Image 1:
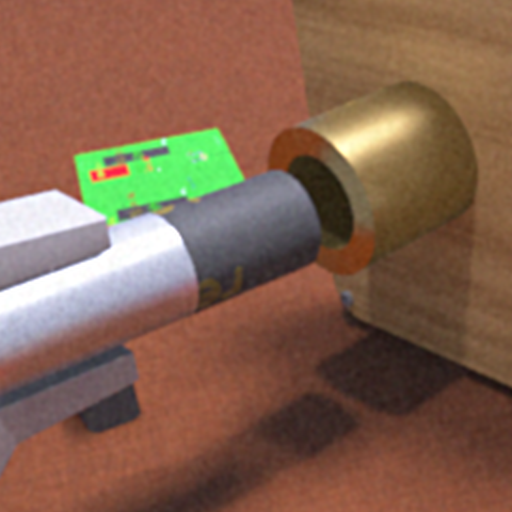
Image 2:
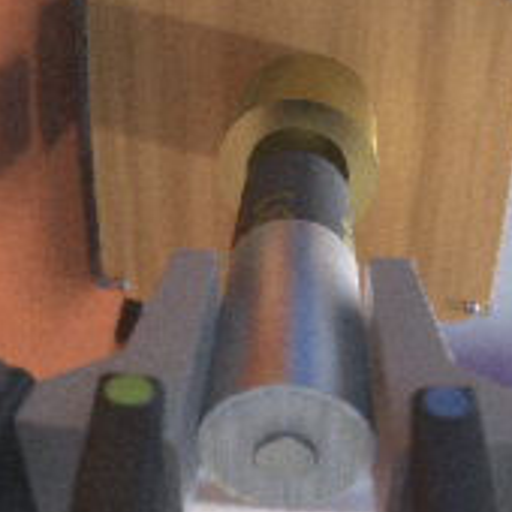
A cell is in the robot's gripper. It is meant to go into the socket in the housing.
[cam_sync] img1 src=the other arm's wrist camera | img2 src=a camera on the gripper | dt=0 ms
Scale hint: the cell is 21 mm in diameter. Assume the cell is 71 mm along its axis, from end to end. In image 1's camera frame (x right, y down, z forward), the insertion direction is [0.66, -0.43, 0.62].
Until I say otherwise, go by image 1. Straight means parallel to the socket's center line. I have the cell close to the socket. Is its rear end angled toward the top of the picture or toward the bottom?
Top
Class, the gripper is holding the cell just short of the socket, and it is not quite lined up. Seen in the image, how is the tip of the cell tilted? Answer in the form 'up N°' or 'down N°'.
down 4°
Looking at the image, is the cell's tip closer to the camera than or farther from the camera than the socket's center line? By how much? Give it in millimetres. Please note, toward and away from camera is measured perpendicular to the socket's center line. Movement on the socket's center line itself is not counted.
1.0 mm closer
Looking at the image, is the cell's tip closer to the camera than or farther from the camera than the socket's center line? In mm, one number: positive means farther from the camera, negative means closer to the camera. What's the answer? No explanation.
-1.0
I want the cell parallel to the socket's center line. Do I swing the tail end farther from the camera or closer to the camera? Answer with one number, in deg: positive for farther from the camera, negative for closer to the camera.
-1
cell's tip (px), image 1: x=290, y=218
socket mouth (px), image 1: x=319, y=202
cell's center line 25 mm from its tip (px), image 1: x=185, y=258
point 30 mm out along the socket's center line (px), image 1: x=204, y=258
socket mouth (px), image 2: x=296, y=174
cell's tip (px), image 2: x=294, y=199
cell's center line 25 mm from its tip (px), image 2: x=292, y=262
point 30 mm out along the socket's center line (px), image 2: x=284, y=251
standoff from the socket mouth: 8.9 mm
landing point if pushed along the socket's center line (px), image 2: x=297, y=179
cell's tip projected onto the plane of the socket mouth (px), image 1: x=322, y=203
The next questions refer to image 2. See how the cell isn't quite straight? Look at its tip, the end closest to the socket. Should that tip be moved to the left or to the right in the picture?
Right
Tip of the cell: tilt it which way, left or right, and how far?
3° to the right
